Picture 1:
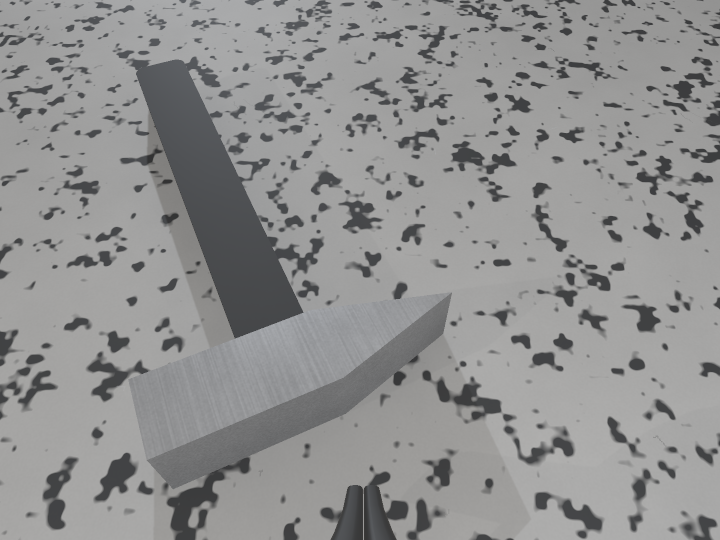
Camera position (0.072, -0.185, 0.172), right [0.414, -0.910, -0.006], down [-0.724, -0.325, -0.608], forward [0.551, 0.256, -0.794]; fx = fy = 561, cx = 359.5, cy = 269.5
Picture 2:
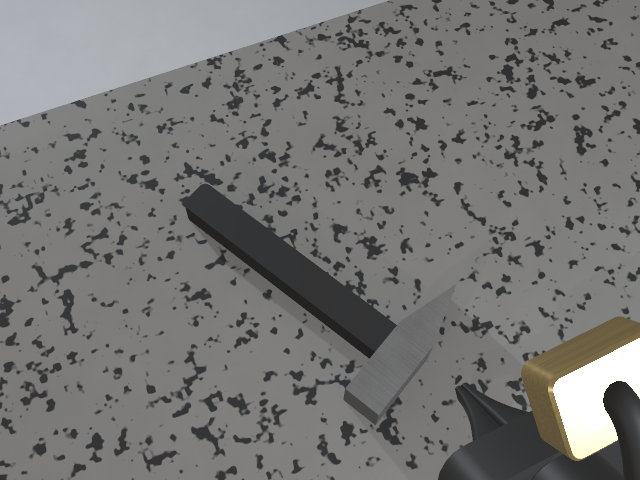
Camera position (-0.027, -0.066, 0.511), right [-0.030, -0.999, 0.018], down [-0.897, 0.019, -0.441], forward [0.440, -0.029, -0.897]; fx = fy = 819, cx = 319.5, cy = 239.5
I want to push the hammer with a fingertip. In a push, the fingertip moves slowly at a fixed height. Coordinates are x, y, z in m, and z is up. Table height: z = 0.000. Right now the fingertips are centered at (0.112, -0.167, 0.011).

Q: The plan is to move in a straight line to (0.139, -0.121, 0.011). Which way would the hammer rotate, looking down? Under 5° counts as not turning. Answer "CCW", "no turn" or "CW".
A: no turn

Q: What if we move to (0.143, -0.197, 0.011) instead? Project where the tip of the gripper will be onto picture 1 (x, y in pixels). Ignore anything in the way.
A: (498, 444)

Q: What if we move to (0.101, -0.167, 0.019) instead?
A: (345, 533)

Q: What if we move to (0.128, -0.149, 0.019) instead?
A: (328, 412)

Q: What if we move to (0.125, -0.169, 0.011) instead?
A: (386, 458)

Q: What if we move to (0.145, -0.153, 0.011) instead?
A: (365, 382)
